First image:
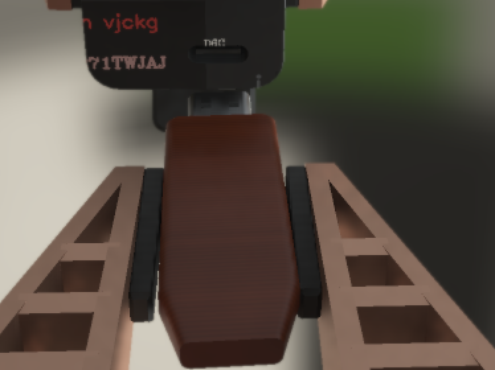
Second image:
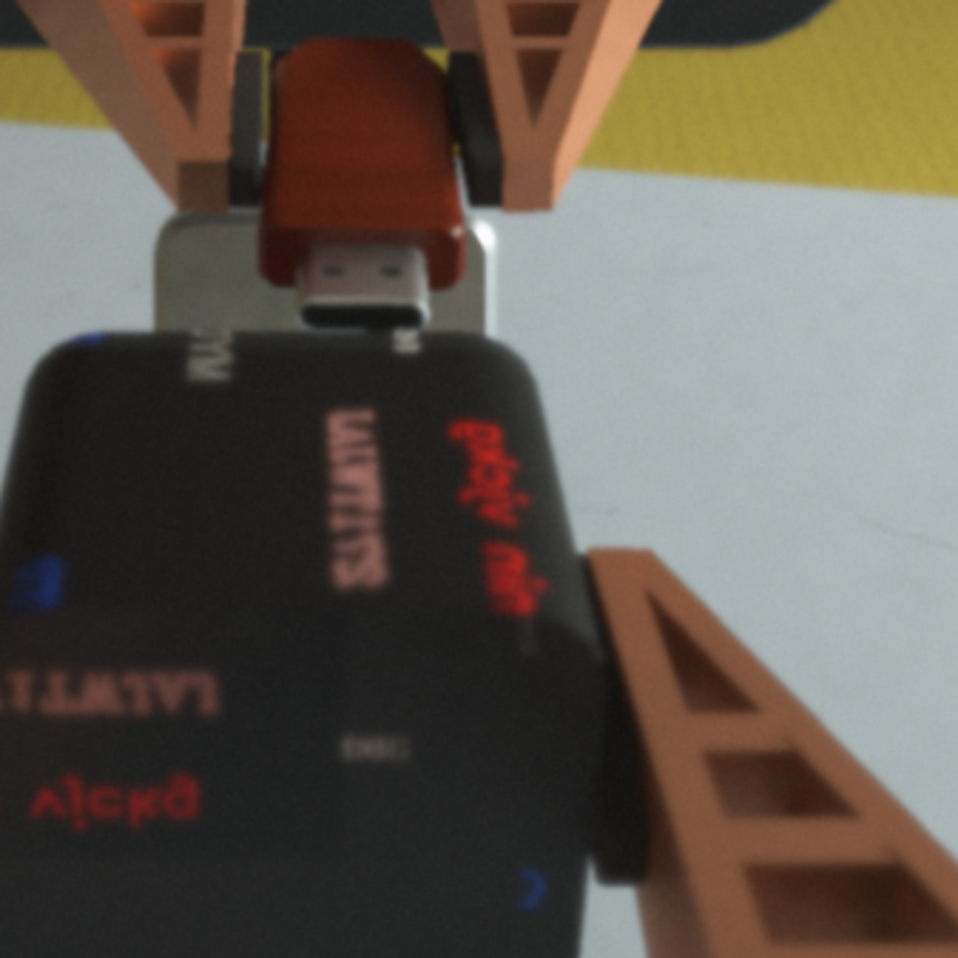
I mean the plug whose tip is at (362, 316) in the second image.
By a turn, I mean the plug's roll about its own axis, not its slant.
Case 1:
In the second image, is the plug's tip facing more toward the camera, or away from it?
Toward
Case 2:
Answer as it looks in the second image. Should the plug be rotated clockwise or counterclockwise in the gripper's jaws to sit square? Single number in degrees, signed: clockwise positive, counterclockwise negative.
0
